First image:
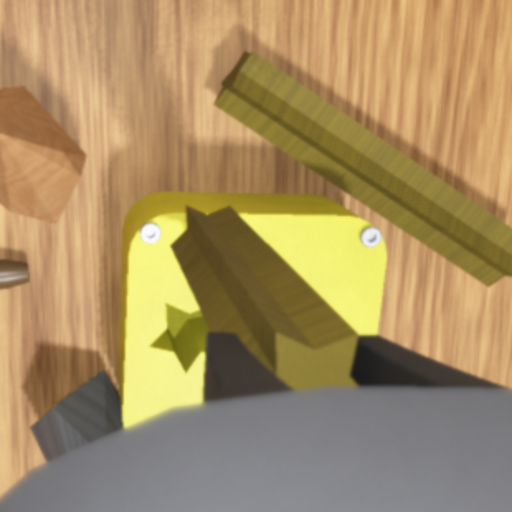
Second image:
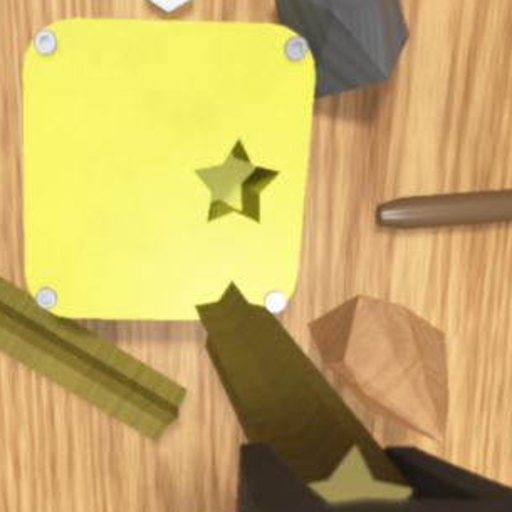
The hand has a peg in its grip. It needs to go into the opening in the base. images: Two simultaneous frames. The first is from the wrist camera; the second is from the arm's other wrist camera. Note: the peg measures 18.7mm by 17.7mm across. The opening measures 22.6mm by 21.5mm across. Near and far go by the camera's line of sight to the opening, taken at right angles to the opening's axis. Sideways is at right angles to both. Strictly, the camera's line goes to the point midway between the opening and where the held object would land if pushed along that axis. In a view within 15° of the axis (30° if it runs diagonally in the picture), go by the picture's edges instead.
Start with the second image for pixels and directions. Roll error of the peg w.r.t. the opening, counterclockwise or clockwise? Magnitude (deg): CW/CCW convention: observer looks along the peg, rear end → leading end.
0 deg

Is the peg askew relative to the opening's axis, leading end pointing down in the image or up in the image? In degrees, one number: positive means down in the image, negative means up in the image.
-1

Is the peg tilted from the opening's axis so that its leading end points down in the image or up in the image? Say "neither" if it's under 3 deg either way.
neither

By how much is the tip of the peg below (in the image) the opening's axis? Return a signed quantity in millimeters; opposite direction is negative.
31.7

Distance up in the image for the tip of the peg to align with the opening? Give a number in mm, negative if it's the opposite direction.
31.7

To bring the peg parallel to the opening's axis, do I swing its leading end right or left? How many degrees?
0 deg

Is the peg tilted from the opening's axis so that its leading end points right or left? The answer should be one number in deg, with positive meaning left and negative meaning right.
0

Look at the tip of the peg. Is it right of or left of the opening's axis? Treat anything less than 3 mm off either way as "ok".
ok

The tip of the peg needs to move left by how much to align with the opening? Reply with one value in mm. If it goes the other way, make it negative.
-2.0
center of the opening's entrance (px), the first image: (188, 335)
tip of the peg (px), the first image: (205, 235)
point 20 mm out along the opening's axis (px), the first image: (198, 361)
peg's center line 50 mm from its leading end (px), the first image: (241, 285)
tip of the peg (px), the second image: (229, 317)
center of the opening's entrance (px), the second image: (236, 185)
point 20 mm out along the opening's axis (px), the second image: (249, 193)
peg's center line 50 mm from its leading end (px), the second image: (269, 382)
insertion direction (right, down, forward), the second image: [-0.02, -0.32, 0.95]
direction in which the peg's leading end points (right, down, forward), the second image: [-0.03, -0.34, 0.94]
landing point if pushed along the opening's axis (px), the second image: (223, 307)
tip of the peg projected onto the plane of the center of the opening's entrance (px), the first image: (199, 225)

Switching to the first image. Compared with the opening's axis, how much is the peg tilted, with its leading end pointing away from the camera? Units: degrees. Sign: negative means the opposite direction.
1
